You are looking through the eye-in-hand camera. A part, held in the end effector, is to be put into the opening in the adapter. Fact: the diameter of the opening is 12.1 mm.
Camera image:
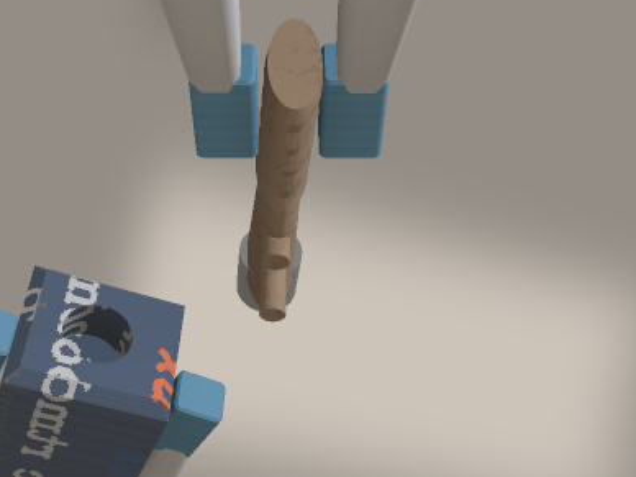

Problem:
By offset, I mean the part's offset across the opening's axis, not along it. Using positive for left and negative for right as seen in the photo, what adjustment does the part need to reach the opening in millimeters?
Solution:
+23.3 mm
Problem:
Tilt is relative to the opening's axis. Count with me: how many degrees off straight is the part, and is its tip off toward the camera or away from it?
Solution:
11.4 degrees, away from the camera.
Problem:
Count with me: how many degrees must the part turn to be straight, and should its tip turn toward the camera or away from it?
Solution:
11.4 degrees, toward the camera.
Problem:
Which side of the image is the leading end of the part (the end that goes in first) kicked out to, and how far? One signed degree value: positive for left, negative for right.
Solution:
-13.1°
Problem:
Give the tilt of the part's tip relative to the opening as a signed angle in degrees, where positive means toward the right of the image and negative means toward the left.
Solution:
+13.1°
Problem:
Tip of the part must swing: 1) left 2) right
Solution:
1
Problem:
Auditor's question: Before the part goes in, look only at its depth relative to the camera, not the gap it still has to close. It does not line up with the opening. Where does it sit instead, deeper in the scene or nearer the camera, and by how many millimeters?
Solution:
Deeper in the scene, 23.6 mm
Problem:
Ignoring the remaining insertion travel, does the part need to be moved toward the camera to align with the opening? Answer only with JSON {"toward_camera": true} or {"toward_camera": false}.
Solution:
{"toward_camera": true}
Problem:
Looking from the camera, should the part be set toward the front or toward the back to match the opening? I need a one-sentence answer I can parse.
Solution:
It should be set toward the front.
